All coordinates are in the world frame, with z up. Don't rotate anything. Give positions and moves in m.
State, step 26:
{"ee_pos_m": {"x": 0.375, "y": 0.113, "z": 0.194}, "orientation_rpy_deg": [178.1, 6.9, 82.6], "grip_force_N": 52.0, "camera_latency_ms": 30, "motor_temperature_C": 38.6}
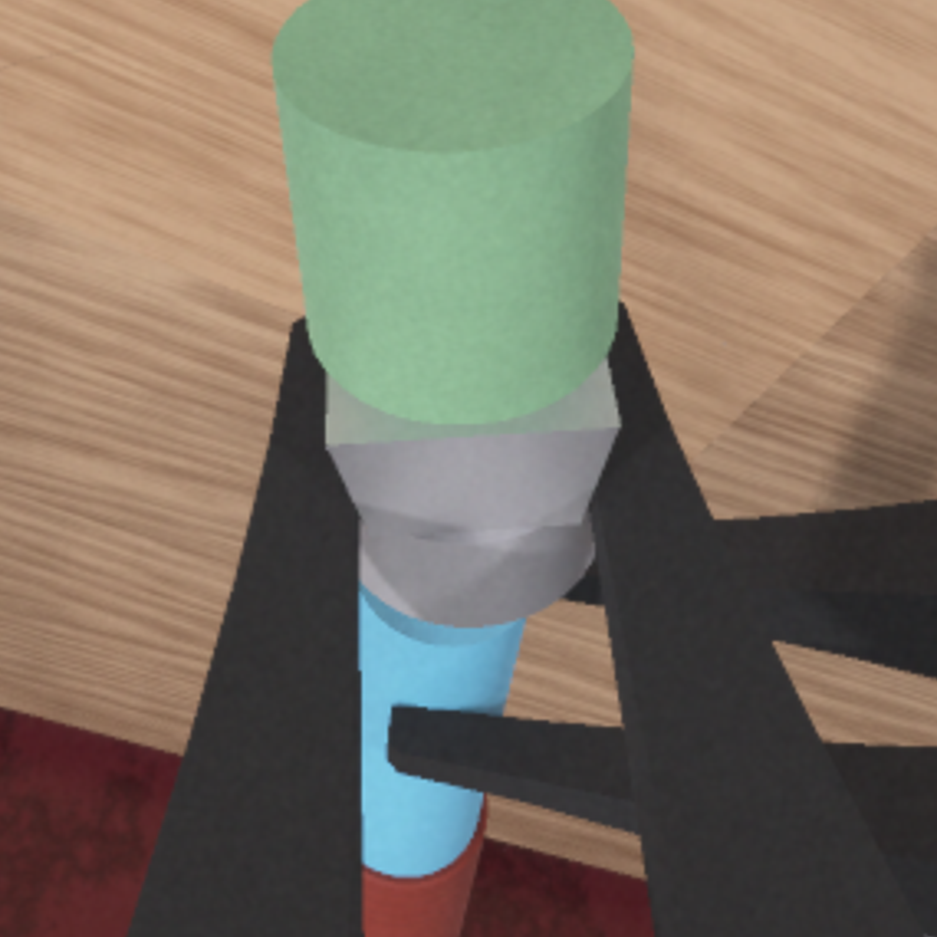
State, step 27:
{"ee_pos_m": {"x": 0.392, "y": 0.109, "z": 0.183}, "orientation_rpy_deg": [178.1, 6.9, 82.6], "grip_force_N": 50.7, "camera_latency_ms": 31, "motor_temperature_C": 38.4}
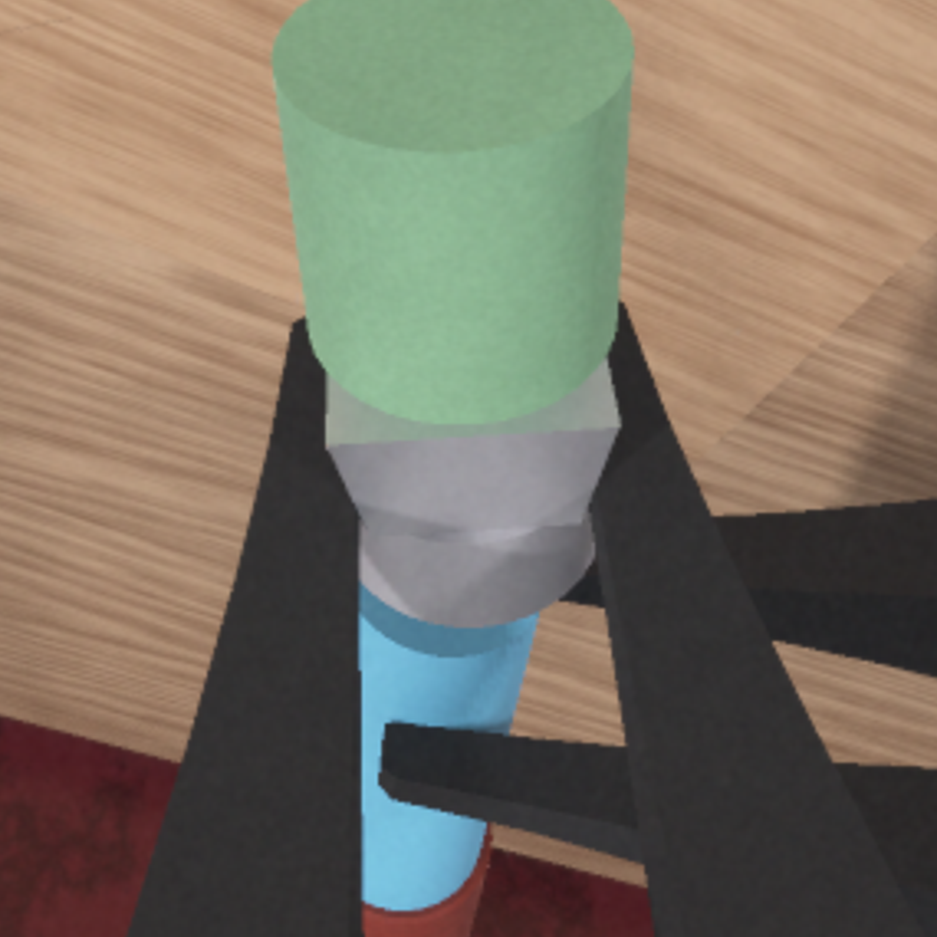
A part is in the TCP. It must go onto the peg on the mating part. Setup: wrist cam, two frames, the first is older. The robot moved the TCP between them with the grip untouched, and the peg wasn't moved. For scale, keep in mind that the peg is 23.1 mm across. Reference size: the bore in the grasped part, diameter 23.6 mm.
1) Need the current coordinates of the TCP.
{"x": 0.392, "y": 0.109, "z": 0.183}
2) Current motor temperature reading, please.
38.4 C
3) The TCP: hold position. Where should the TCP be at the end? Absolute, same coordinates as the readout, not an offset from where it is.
{"x": 0.392, "y": 0.109, "z": 0.183}
